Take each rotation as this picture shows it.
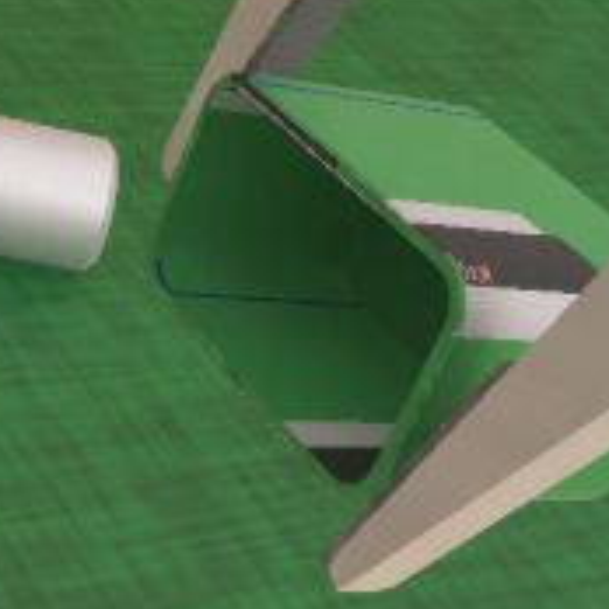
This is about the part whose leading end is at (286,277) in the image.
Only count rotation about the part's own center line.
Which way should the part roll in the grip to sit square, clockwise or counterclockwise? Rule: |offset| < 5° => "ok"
Clockwise

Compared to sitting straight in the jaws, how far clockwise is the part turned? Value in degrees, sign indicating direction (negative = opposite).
-18
